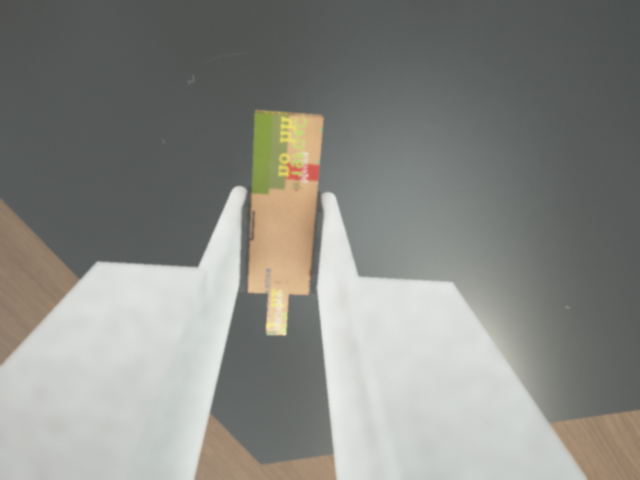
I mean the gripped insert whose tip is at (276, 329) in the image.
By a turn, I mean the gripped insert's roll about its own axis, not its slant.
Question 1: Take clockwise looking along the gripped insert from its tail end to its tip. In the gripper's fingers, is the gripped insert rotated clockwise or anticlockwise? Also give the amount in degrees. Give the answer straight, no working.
2° anticlockwise
